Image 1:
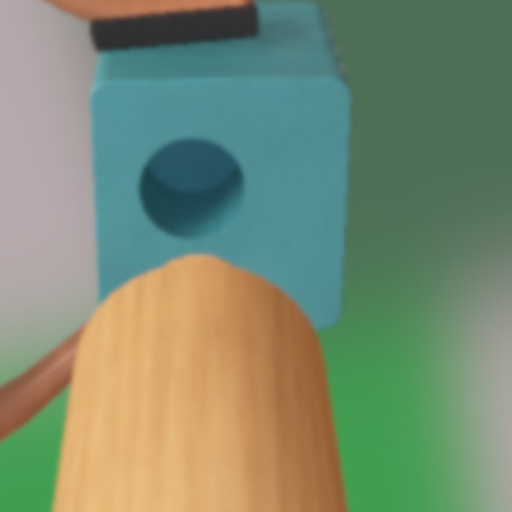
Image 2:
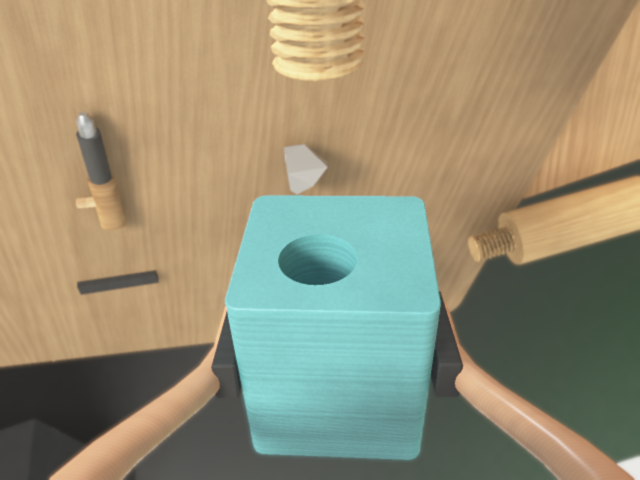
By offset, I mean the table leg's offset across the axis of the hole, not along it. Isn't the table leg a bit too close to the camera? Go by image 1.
No
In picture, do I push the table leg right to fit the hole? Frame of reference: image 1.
No
